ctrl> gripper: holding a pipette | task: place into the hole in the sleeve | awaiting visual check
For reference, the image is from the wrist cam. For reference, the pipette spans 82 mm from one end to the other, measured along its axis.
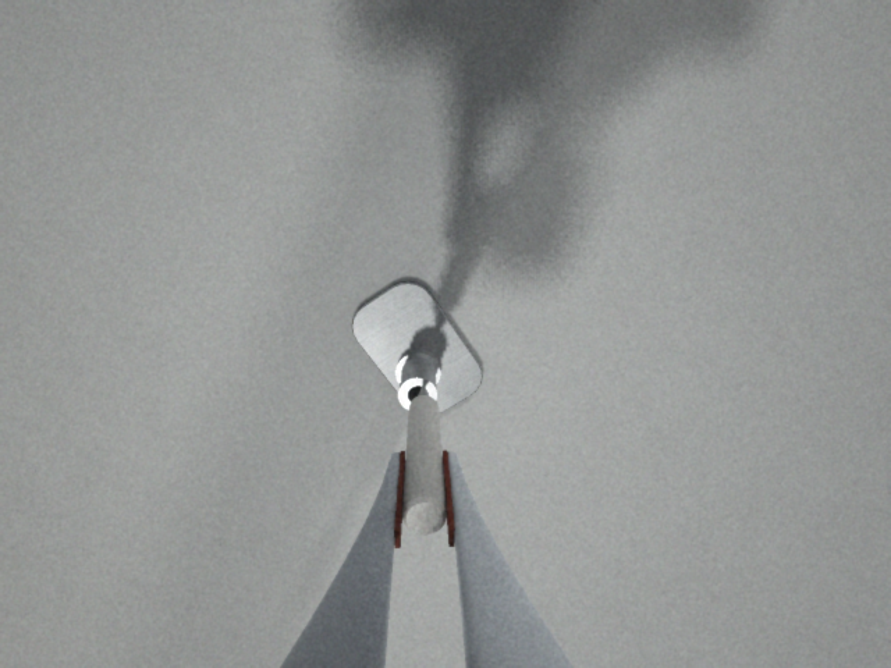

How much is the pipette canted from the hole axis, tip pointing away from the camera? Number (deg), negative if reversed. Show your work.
If it were straight, the pipette would be seen about 27° from end-on
It's seen about 22° from end-on
Its rear end leans 27 - 22 = 5° towards the camera, so its tip points away from the camera
Answer: 5
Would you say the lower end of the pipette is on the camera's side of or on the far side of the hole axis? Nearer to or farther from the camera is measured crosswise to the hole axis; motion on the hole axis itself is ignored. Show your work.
Tip at (423,387), hole at (417,395)
Gap along the axis ≈ 0.2 mm
Pushed straight in, it lands at (423,387)
Its miss has a component of 7.9 px towards the camera
Scale that way ≈ 2.27 px/mm
Offset = 7.9 / 2.27 = 3.5 mm
Answer: Camera's side
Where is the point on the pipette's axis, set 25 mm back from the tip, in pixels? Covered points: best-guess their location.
(423,415)
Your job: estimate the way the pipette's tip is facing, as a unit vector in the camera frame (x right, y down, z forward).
[-0.04, -0.26, 0.97]
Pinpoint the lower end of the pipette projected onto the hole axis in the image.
(417,395)
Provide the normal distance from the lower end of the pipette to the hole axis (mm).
4.1
